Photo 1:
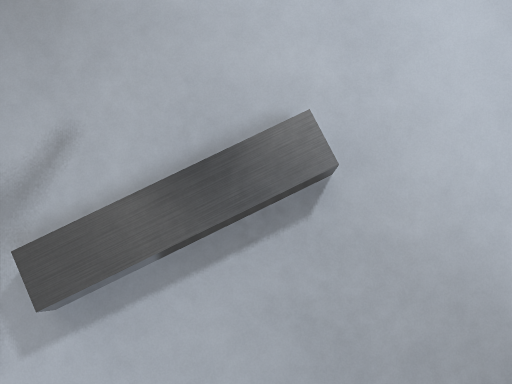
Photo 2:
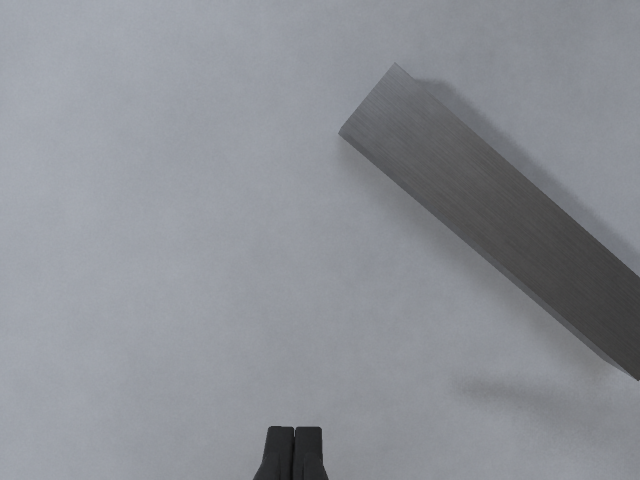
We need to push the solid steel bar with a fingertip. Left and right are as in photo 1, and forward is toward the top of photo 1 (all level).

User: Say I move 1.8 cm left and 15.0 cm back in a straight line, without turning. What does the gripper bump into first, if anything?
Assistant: Nothing
